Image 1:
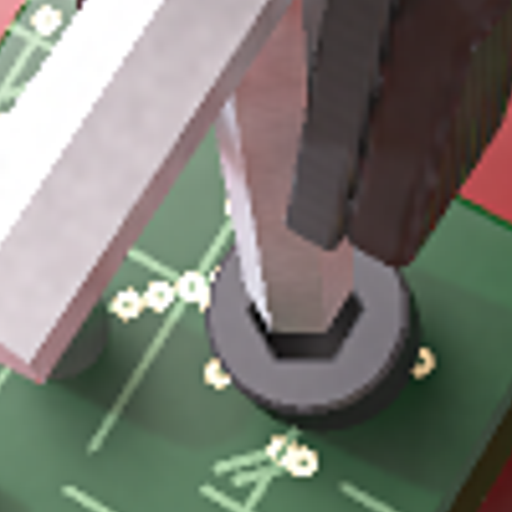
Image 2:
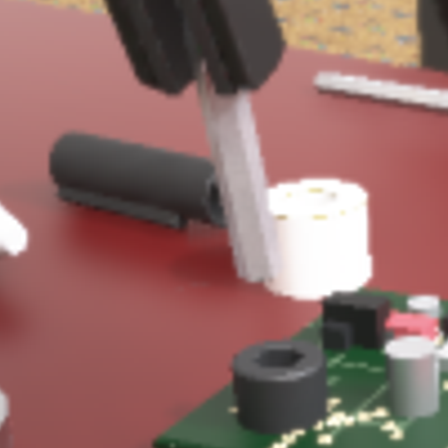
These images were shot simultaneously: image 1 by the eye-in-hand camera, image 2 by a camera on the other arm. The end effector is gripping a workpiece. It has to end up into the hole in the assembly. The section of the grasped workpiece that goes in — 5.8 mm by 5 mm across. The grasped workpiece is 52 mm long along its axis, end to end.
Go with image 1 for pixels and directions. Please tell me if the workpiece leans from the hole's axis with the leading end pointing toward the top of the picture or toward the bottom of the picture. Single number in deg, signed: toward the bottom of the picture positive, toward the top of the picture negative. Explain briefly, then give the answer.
Leading end at [299, 287]
30 mm back along its center line: [278, 98]
If it were straight, that would be at [196, 142]
The difference has a component of 39.8 px toward the top of the picture
At about 23.33 px/mm, that's 39.8 / 23.33 = 1.7 mm
Its tail end leans asin(1.7 / 30) = 3° that way, so its leading end points toward the bottom of the picture
Final answer: 3
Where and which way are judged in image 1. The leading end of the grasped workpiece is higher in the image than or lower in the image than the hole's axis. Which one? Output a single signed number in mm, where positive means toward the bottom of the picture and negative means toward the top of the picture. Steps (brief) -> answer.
Leading end at [299, 287], hole at [305, 310]
Gap along the axis ≈ 11.1 mm
Pushed straight in, it lands at [326, 325]
Its miss has a component of 16.5 px toward the bottom of the picture
Scale that way ≈ 16.78 px/mm
Offset = 16.5 / 16.78 = 1.0 mm
Final answer: 1.0
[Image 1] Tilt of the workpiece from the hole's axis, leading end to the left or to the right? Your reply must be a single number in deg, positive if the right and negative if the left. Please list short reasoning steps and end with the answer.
Leading end at [299, 287]
30 mm back along its center line: [278, 98]
If it were straight, that would be at [196, 142]
The difference has a component of 82.6 px to the right
At about 23.98 px/mm, that's 82.6 / 23.98 = 3.4 mm
Its tail end leans asin(3.4 / 30) = 7° that way, so its leading end points to the left
Final answer: -7
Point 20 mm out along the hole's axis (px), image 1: [250, 234]
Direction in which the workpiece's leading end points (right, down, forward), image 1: [0.13, 0.38, 0.92]
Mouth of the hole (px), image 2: [278, 357]
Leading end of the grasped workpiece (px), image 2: [262, 274]
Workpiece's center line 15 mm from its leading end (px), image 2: [238, 164]
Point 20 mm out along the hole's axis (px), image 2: [266, 209]
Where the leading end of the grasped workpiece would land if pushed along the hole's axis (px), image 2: [269, 354]
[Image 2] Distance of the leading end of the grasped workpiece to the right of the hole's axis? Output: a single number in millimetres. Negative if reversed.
-1.2
